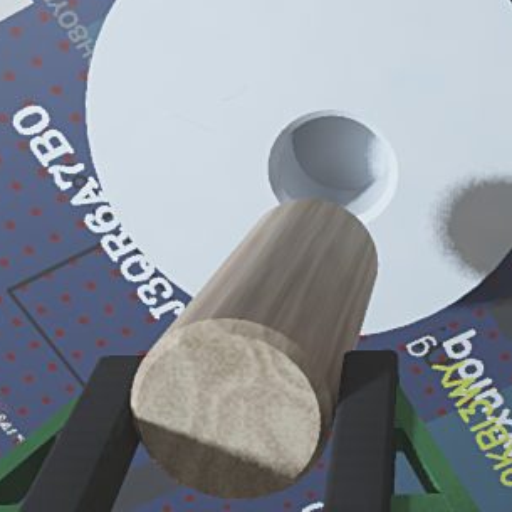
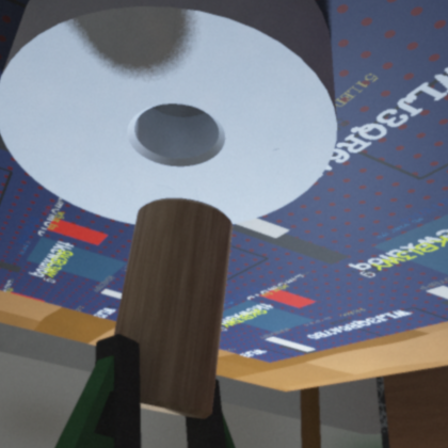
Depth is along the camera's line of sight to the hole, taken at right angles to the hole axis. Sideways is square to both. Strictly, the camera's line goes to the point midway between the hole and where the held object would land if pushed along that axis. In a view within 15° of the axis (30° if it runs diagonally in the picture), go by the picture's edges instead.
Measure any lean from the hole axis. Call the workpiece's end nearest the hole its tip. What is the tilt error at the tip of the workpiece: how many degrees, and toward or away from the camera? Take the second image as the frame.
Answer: 6° toward the camera
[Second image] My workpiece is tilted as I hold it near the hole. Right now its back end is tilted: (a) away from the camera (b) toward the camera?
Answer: a
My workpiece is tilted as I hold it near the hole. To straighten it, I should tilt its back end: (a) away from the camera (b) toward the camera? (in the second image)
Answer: b
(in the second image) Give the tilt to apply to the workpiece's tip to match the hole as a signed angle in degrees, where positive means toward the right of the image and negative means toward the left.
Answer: -3°
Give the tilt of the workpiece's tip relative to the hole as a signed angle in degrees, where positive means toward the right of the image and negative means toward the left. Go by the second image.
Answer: +3°
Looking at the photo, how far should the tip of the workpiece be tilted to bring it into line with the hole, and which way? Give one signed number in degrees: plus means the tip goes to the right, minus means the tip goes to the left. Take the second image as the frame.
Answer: -3°
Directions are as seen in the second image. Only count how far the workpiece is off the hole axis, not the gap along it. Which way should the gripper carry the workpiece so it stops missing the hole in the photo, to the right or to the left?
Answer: It should carry it to the left.
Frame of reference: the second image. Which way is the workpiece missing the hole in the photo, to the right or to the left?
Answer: It's missing it to the right.
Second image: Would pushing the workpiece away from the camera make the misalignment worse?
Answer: No
